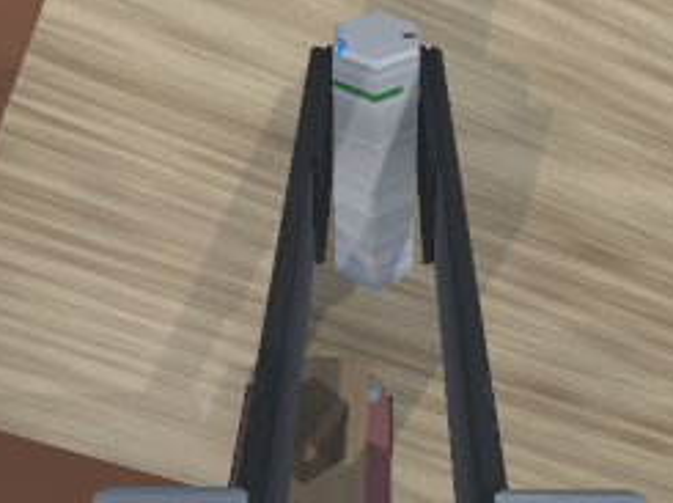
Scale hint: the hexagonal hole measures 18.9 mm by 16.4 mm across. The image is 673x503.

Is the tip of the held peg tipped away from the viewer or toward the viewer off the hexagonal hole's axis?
Toward
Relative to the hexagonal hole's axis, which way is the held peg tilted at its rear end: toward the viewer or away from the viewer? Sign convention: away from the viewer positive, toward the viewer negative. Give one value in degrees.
5.4
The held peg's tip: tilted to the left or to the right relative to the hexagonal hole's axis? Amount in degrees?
Right, 5.1°
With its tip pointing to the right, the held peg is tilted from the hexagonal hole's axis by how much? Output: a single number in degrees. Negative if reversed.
5.1
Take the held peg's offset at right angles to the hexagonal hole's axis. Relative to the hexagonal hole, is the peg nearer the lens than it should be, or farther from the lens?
Farther
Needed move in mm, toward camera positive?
16.6 mm
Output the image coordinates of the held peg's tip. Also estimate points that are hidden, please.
x=374, y=253
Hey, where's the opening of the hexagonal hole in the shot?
x=308, y=427
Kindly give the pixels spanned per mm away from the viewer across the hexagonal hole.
5.8
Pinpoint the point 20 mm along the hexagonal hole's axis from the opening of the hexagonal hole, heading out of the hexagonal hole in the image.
x=314, y=368
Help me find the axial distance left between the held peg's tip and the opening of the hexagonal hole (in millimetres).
32.0 mm
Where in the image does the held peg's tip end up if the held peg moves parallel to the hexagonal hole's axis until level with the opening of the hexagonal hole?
x=361, y=346
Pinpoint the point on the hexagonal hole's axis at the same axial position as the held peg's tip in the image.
x=317, y=330
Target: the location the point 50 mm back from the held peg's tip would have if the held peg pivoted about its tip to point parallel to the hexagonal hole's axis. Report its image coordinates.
x=398, y=70
